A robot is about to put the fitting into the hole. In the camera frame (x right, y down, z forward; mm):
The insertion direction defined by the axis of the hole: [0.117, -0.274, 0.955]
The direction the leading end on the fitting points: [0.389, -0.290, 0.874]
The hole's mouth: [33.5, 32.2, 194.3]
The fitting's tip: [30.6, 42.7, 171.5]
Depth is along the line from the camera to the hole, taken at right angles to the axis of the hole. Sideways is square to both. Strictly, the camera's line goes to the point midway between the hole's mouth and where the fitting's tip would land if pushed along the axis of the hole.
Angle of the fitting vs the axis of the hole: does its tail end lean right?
no

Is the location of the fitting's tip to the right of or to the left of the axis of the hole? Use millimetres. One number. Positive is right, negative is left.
-1

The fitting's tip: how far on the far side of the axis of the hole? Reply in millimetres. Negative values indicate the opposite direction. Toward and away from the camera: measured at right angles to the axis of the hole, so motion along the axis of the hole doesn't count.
4
